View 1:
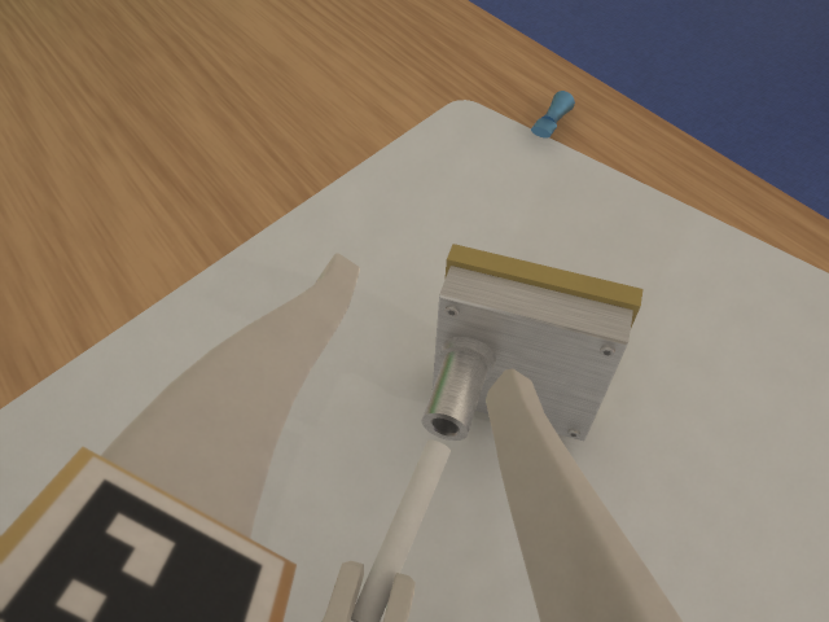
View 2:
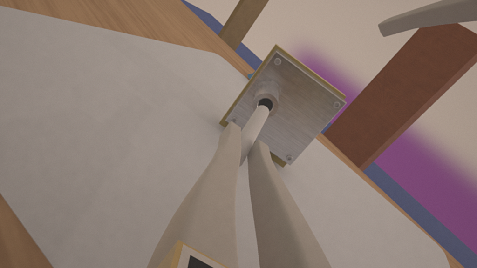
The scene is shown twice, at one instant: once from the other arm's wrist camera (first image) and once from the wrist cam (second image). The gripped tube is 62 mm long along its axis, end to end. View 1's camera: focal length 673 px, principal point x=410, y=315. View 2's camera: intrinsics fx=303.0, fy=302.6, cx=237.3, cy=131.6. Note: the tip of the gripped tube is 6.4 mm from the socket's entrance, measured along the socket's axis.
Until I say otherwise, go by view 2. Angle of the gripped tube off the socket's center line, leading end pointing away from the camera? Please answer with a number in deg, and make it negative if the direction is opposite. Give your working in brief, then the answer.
Leading end at x=262, y=111
30 mm back along its center line: x=251, y=131
If it were straight, that would be at x=259, y=128
The difference has a component of 4.2 px further from the camera
At about 1.66 px/mm, that's 4.2 / 1.66 = 2.5 mm
Its rear end leans asin(2.5 / 30) = 5° that way, so its leading end points nearer to the camera
Answer: -5
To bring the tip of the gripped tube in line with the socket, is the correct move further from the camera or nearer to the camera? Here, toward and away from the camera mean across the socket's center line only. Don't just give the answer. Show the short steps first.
View 2: leading end at x=262, y=111, socket at x=265, y=105
View 1: leading end at x=438, y=446, socket at x=444, y=427
Let g be the gap along the axis, d the offset away from view 2's camera, and s the offset to the right in view 2
s ≈ -1.3 mm
In view 2 it looks 4.1 mm out along the axis: 0.29 g + 0.96 d + 0.01 s = 4.1
In view 1 it looks 6.9 mm out along the axis: 0.87 g + 0.4 d - 0.28 s = 6.9
Solving: g = 6.4 mm, d = 2.3 mm
Answer: Nearer
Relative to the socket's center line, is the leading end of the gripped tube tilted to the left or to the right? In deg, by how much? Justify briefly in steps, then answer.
Leading end at x=262, y=111
30 mm back along its center line: x=251, y=131
If it were straight, that would be at x=259, y=128
The difference has a component of 8.2 px to the left
At about 1.79 px/mm, that's 8.2 / 1.79 = 4.6 mm
Its rear end leans asin(4.6 / 30) = 9° that way, so its leading end points to the right
Answer: 9° right
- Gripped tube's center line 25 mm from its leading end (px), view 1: x=410, y=512
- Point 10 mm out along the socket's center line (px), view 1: x=436, y=451
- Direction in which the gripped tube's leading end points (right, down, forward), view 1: [0.40, -0.79, 0.46]
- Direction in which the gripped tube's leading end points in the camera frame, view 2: [0.28, -0.42, 0.86]
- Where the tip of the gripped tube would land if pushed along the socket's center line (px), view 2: x=262, y=108
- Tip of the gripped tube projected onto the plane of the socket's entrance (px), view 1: x=444, y=431
